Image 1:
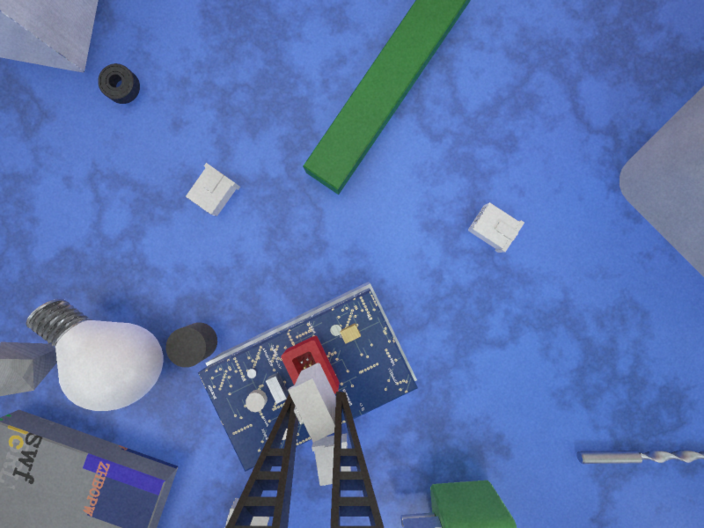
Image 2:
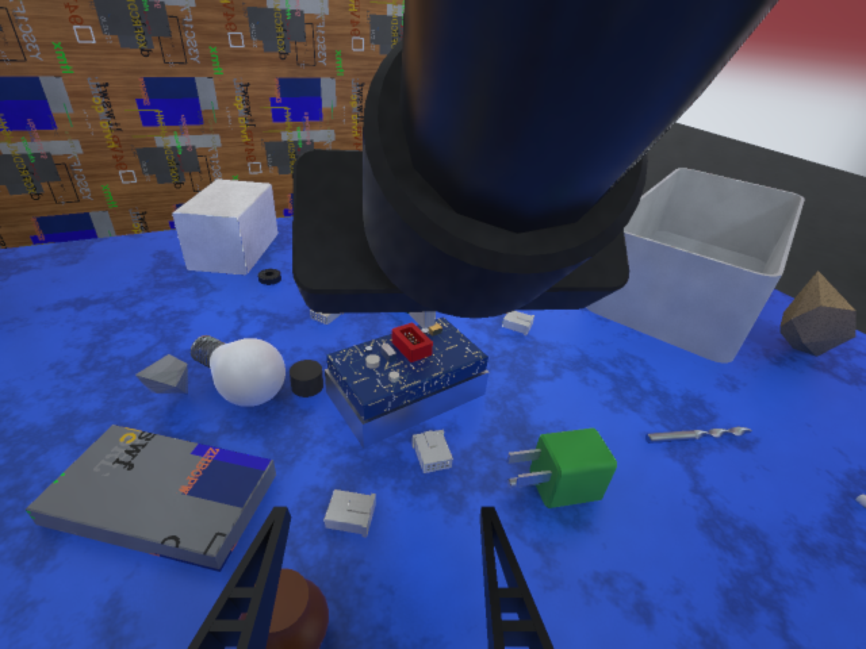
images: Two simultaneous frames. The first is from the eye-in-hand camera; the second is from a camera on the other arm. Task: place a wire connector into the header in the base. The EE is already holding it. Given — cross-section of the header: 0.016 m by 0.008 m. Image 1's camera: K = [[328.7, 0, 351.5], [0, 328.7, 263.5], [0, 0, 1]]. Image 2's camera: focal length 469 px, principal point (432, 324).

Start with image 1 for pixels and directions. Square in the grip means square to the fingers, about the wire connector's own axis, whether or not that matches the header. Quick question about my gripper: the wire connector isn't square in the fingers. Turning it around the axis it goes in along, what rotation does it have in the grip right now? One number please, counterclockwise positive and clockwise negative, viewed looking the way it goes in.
26°

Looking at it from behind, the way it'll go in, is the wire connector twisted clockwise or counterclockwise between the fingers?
counterclockwise

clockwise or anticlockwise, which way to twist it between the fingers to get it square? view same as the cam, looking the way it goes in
clockwise

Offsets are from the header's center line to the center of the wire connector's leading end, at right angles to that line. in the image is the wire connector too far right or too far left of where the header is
too far right

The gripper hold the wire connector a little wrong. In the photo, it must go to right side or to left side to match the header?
Left side
